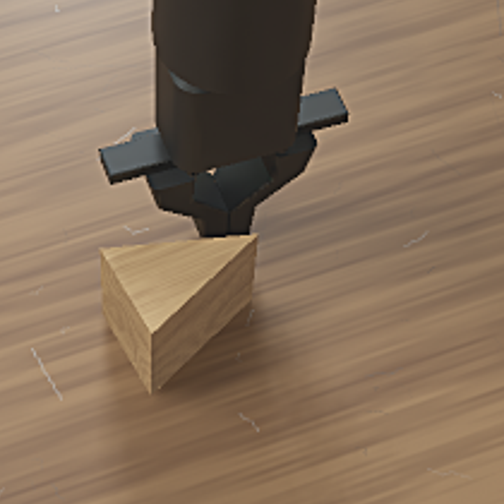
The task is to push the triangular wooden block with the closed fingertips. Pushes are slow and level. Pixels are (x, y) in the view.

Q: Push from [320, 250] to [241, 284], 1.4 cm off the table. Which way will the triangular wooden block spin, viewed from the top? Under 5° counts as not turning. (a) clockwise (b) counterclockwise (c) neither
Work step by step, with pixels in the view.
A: In the view, it goes mostly left.
The center of mass is at [169, 304]. Projected to the push's height, it's at [169, 315].
The push's line passes through the center of mass.
Pushing left, through the center of mass, slides it with almost no turn.
Answer: c
